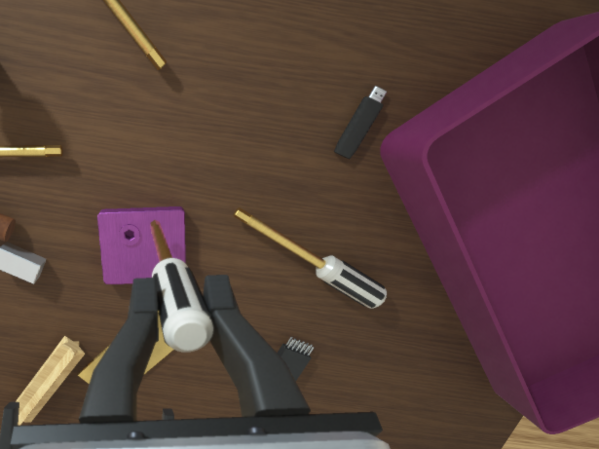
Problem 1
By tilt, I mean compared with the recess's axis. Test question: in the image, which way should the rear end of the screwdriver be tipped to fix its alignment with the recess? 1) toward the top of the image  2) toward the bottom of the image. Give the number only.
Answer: 1
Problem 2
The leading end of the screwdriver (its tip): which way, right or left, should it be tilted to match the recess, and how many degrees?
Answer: Right, 6°
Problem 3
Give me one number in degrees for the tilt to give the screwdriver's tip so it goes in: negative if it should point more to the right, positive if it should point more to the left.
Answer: -6°
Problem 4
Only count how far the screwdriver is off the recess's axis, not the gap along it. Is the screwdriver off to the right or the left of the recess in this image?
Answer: The right
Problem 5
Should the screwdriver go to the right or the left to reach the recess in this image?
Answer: The left
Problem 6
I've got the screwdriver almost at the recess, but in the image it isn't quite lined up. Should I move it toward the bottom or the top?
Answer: bottom
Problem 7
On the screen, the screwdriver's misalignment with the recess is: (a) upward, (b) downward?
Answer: (a) upward
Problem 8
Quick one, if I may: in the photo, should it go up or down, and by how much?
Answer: Down, 10.1 mm
